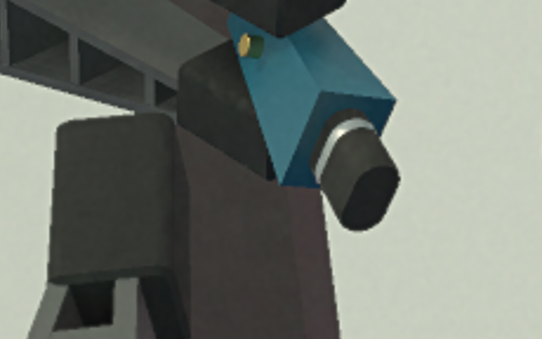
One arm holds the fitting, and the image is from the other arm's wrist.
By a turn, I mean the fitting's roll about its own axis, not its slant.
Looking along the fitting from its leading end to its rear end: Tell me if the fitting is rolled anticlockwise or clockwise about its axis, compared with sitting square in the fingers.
clockwise
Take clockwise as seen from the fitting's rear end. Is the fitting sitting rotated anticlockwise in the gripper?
yes
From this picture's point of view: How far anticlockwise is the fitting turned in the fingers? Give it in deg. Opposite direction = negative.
-17
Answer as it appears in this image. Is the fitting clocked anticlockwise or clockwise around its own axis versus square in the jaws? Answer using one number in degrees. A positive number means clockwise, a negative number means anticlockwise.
17
